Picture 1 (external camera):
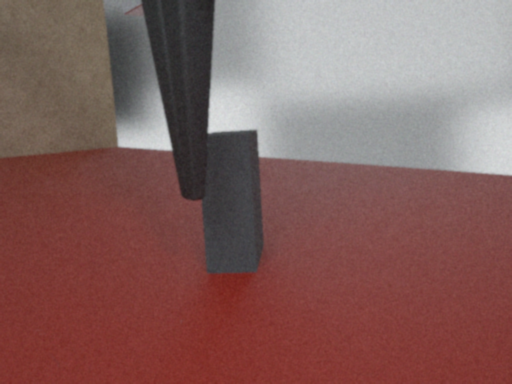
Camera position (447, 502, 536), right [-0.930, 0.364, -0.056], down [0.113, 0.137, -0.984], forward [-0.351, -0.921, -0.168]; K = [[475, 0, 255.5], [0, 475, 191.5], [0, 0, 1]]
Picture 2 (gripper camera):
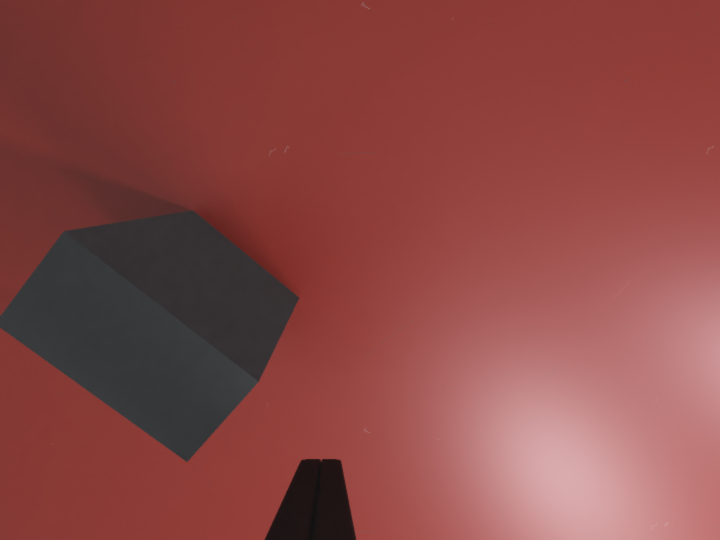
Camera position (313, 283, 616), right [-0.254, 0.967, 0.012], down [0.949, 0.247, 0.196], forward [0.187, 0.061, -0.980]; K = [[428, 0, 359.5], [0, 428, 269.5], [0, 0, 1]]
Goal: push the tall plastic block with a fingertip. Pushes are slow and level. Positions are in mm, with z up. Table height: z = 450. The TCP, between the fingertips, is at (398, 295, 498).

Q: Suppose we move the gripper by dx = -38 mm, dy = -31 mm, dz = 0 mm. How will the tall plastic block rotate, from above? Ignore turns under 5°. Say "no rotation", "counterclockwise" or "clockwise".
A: counterclockwise

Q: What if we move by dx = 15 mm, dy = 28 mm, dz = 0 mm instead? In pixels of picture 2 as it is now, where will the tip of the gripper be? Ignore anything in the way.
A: (395, 524)

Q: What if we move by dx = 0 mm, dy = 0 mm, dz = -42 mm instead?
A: (329, 399)
